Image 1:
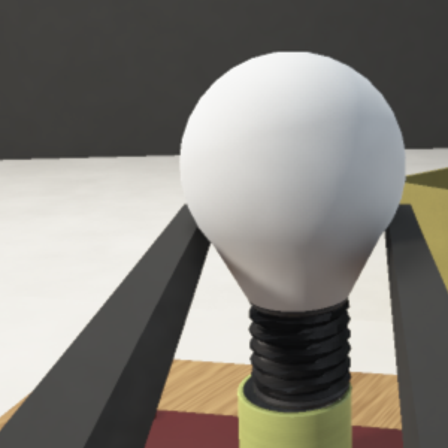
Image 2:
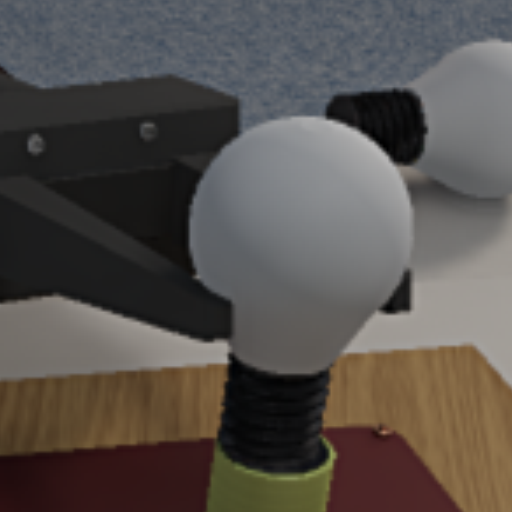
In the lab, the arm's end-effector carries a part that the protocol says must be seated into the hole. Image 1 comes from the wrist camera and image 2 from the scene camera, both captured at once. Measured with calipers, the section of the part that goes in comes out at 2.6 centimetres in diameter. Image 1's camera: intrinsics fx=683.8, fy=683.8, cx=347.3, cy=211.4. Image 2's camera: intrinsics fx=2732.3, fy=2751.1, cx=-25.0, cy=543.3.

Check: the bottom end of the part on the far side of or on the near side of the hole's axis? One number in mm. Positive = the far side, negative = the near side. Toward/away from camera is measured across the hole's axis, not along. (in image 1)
-1
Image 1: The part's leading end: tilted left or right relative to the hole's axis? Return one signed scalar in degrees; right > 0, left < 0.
1
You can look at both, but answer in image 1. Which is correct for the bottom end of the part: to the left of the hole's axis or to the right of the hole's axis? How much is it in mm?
Right, 2 mm
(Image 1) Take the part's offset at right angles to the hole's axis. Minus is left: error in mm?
2 mm
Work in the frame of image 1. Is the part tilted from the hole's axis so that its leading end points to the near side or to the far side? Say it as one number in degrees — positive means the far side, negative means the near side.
1
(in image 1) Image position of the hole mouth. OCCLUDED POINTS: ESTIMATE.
(295, 386)
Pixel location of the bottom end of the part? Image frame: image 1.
(301, 386)
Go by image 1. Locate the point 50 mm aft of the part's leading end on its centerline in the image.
(295, 196)
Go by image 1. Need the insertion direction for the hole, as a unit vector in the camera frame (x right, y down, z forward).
[0.00, 0.97, 0.22]
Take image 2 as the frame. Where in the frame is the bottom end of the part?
(267, 444)
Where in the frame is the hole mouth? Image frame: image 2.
(275, 447)
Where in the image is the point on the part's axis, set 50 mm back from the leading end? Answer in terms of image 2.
(296, 259)
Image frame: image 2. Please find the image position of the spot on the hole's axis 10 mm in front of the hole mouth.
(280, 411)
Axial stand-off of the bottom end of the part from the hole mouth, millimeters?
1 mm
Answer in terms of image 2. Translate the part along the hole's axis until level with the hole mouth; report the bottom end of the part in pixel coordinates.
(267, 446)
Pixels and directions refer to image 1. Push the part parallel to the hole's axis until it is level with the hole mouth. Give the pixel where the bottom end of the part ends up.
(301, 387)
